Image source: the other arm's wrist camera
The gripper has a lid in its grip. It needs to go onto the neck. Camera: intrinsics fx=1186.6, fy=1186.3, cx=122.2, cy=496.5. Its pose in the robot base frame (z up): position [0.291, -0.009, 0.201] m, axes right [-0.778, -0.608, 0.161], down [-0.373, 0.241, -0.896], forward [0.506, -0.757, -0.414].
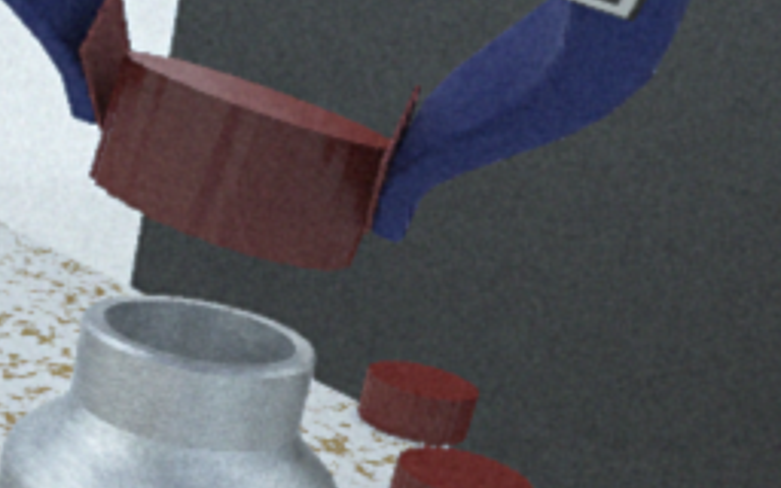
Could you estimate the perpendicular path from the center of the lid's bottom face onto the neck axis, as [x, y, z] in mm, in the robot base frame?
[-0.3, -0.2, 0.0]
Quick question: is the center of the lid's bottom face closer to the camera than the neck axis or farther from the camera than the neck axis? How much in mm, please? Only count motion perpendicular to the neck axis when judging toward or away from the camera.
Unclear from this view: probably between 5 mm closer and 6 mm farther. I'd look again from closer, or from another side.
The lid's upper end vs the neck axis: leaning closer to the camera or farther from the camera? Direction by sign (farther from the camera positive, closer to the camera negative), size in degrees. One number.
0
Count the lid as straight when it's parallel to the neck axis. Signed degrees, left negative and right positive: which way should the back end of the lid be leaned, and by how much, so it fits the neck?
-8°
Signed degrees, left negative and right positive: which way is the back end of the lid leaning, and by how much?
+8°
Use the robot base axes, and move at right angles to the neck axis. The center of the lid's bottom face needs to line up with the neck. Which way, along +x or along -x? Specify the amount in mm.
0 mm
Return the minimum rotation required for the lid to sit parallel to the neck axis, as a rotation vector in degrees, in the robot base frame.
[-4, 7, 0]
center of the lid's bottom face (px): [220, 216]
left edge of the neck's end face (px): [88, 309]
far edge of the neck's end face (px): [205, 301]
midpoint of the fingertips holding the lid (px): [246, 149]
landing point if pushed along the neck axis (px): [198, 330]
